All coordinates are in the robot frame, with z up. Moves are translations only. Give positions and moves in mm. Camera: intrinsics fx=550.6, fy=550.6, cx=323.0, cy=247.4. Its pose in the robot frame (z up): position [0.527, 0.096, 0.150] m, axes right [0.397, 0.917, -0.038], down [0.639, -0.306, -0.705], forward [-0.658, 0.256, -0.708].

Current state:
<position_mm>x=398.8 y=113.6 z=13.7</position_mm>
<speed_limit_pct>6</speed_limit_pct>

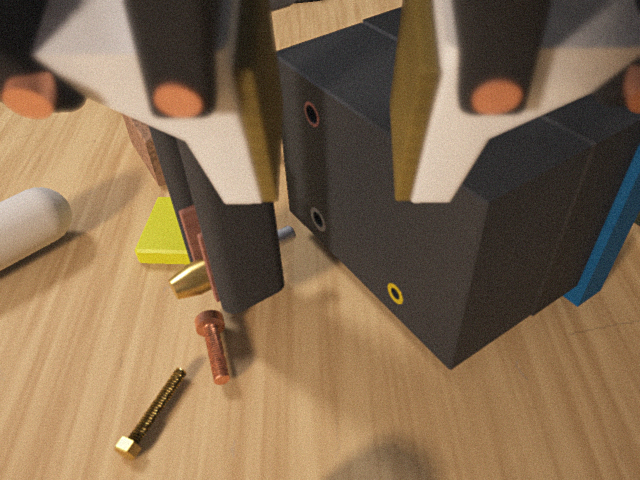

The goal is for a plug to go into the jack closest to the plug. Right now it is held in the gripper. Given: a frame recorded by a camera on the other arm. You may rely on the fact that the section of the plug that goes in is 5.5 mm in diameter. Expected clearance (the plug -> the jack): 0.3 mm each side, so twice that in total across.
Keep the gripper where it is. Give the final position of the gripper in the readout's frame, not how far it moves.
x=398.8 y=113.6 z=13.7
